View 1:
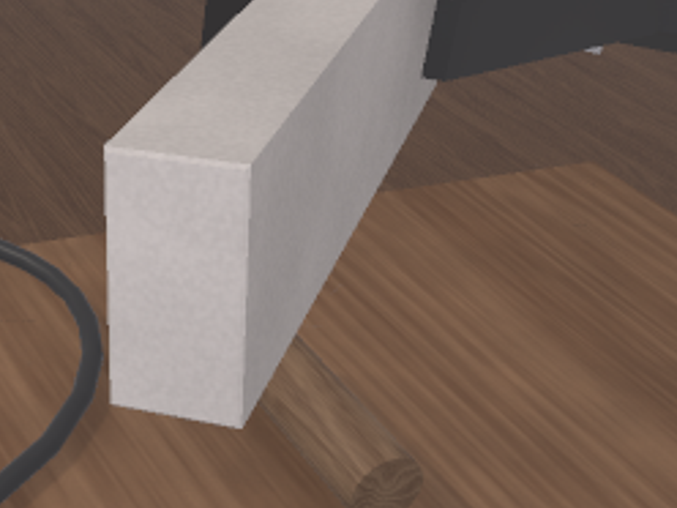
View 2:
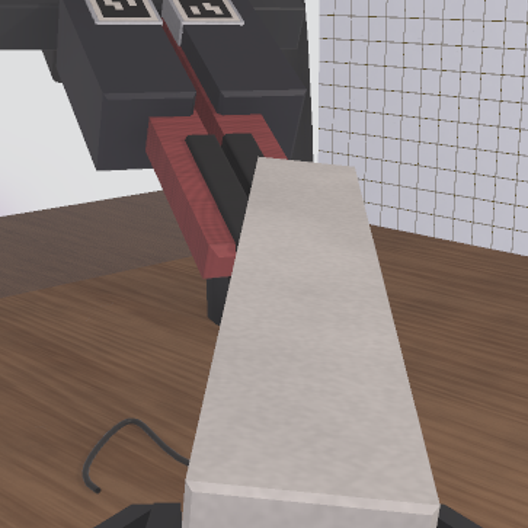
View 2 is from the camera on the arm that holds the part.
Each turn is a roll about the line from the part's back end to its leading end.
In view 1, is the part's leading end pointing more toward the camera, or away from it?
Toward
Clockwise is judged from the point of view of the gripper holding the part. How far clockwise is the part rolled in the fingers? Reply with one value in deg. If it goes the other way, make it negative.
+5.9
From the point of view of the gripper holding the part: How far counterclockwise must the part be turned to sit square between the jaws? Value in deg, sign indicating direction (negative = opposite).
+5.9
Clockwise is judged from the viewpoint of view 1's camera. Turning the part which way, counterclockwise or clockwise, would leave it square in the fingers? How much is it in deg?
Clockwise, 5.9 degrees
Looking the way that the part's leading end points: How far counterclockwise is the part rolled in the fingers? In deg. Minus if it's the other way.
-5.9
